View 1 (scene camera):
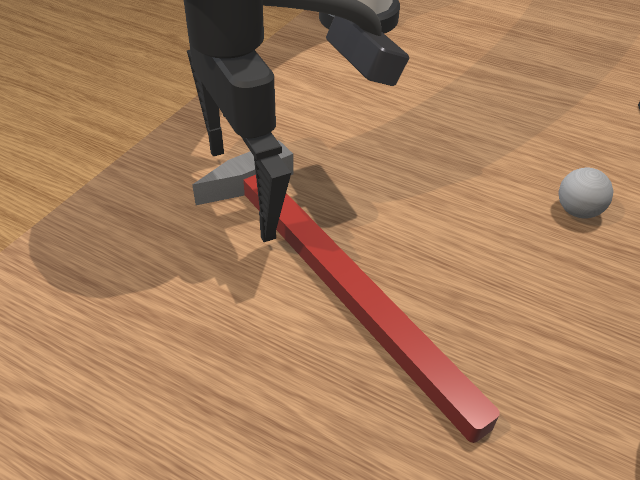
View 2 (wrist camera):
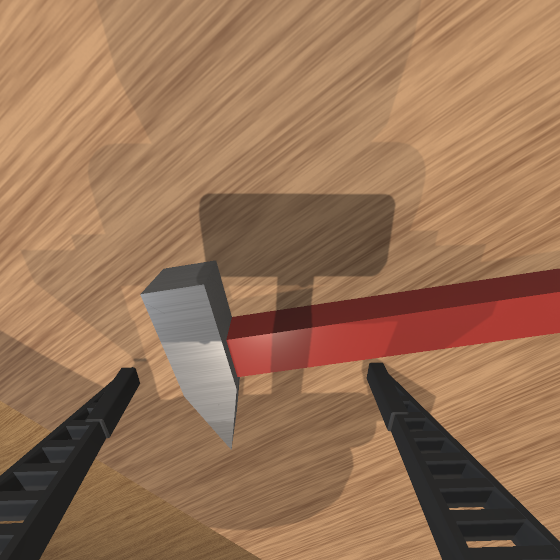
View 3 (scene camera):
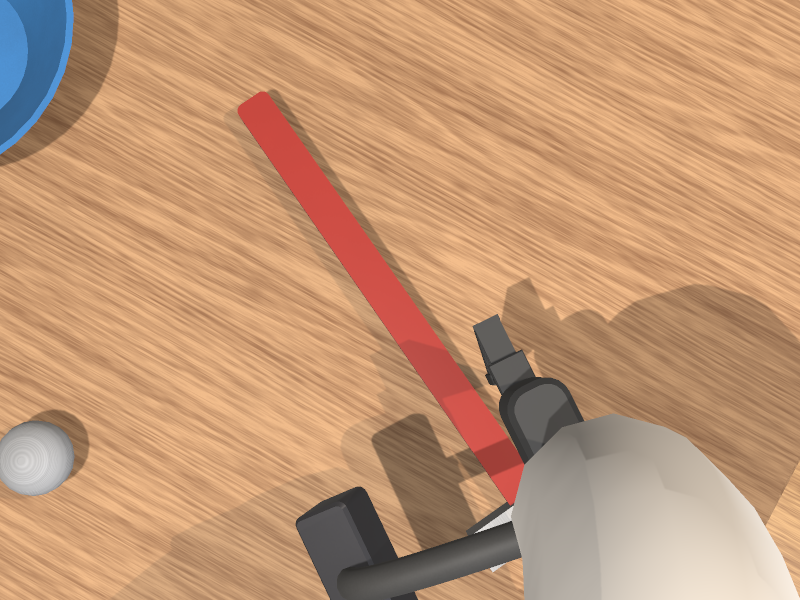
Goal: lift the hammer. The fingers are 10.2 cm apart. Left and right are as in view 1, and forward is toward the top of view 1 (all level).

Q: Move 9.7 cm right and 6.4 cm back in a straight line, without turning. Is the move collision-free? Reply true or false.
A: false
